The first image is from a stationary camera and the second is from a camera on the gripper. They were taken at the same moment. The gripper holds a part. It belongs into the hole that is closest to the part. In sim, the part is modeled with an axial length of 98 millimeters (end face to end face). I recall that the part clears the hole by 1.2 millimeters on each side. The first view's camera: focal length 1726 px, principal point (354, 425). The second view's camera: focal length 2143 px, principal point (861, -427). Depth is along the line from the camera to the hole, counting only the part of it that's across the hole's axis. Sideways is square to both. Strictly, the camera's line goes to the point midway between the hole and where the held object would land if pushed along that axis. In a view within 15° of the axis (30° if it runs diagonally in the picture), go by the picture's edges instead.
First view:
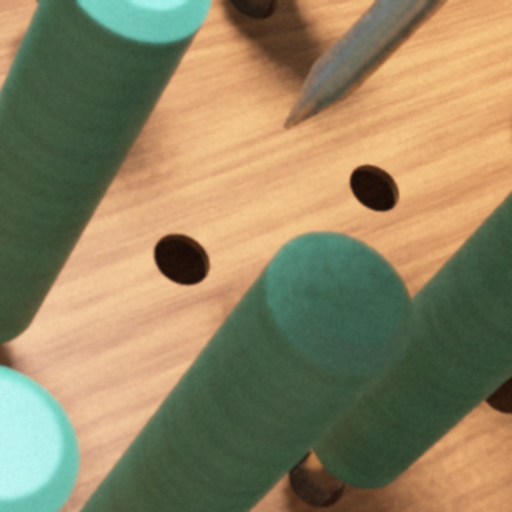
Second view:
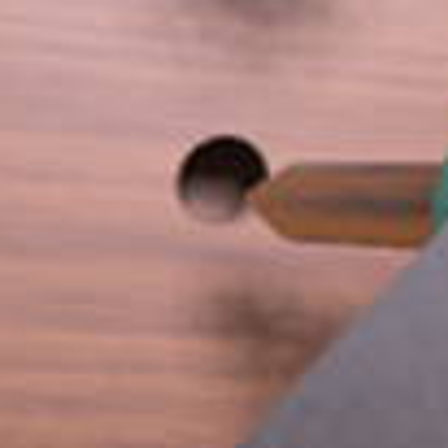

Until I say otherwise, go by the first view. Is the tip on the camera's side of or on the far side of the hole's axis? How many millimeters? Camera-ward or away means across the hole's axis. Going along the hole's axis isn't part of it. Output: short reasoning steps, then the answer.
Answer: Tip at (286, 126), hole at (182, 259)
Gap along the axis ≈ 33.2 mm
Pushed straight in, it lands at (189, 267)
Its miss has a component of 2.4 px towards the camera
Scale that way ≈ 6.1 px/mm
Offset = 2.4 / 6.1 = 0.4 mm
Final answer: 0.4 mm to the camera's side
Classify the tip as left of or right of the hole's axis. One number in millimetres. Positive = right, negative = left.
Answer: 1.3
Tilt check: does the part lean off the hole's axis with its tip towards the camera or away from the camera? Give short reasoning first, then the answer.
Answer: If it were straight, the part would be seen about 42° from end-on
It's seen about 62° from end-on
Its tail end leans 62 - 42 = 20° away from the camera, so its tip points towards the camera
Final answer: towards
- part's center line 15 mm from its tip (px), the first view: (370, 41)
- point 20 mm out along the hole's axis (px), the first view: (237, 178)
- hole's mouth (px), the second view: (223, 181)
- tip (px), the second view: (249, 199)
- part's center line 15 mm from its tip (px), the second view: (347, 202)
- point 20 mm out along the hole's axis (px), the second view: (237, 180)
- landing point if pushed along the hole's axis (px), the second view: (223, 197)
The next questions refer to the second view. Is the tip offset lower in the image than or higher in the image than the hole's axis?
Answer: lower
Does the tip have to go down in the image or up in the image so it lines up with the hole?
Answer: up
